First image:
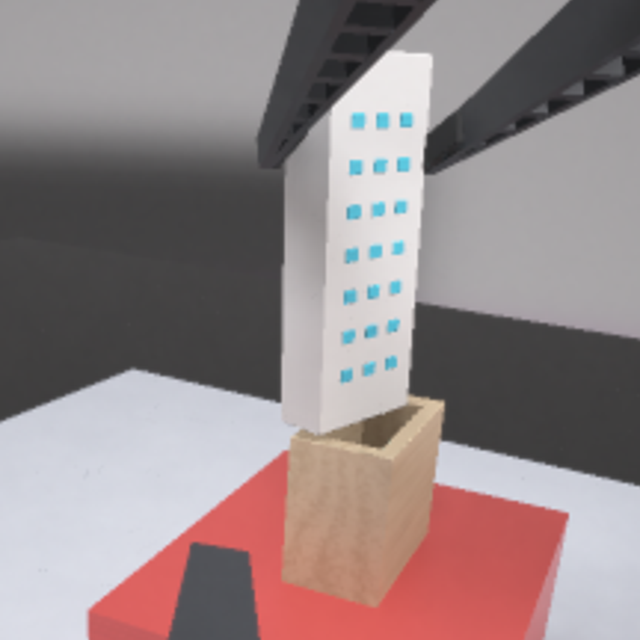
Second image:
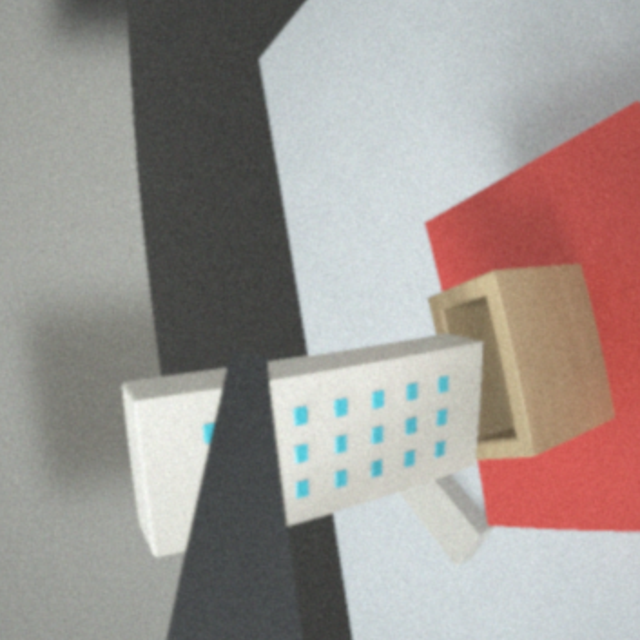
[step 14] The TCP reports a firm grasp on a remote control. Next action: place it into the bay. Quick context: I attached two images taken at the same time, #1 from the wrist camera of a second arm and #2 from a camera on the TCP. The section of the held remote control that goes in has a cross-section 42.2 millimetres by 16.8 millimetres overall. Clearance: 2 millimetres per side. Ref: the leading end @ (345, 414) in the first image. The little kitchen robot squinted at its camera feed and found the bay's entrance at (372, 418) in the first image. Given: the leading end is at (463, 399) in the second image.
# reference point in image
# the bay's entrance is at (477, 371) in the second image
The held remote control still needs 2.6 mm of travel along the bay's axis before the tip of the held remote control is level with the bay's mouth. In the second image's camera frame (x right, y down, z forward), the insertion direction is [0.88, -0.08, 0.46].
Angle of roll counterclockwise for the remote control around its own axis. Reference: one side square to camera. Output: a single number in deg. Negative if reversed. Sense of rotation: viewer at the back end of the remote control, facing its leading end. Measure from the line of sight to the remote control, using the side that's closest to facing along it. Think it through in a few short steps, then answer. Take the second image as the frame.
Across its leading end, its midline runs from (459, 455) to (465, 338)
Square to the camera, that would run from (477, 458) to (447, 340)
So it's rolled about 25° clockwise
Answer: -25
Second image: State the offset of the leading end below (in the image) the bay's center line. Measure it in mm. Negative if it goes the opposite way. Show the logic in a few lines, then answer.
Leading end at (463, 399), bay at (477, 371)
Gap along the axis ≈ 2.6 mm
Pushed straight in, it lands at (468, 397)
Its miss has a component of 22.5 px toward the bottom of the picture
Scale that way ≈ 3.0 px/mm
Offset = 22.5 / 3.0 = 7.5 mm
Answer: 7.5
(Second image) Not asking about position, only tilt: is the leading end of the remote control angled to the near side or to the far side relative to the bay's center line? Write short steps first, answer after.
If it were straight, the remote control would be seen about 46° from end-on
It's seen about 49° from end-on
Its back end leans 49 - 46 = 3° to the far side, so its leading end points to the near side
Answer: near side
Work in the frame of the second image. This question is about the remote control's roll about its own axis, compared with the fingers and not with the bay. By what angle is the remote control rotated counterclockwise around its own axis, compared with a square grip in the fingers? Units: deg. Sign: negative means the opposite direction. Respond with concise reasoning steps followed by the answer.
Across its leading end, its midline runs from (459, 455) to (465, 338)
Square in the fingers, that would run from (442, 441) to (485, 350)
So it's rolled about 26° counterclockwise
Answer: 26
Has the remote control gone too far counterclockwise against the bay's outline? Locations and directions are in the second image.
No
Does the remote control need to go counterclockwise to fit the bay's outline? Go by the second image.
Yes
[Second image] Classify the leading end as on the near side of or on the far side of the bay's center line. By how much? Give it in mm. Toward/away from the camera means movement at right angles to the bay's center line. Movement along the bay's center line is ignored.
7.1 mm to the far side
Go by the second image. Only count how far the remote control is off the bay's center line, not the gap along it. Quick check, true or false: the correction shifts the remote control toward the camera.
True
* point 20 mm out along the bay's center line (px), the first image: (378, 359)
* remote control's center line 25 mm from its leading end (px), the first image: (349, 338)
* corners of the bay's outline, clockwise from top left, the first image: (316, 434), (365, 392), (422, 403), (380, 447)
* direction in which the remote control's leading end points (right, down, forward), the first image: [-0.01, 0.92, 0.38]
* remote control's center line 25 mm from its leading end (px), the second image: (404, 414)
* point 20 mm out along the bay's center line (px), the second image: (433, 382)
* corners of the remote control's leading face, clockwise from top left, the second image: (449, 334), (482, 343), (475, 462), (444, 448)
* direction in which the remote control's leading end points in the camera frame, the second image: [0.90, -0.09, 0.43]
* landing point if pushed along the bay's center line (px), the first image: (345, 421)
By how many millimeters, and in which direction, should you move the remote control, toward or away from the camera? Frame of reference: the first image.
5.3 mm away from the camera
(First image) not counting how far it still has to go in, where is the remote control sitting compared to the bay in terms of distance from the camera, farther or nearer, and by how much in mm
nearer, 5.3 mm
